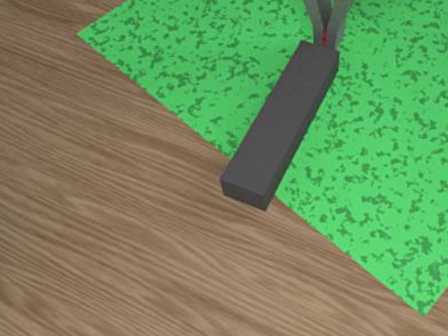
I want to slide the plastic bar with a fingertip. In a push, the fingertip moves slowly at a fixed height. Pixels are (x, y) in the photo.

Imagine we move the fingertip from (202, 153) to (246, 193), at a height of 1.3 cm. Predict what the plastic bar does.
It slides, and turns counterclockwise by about 20° (seen from above).
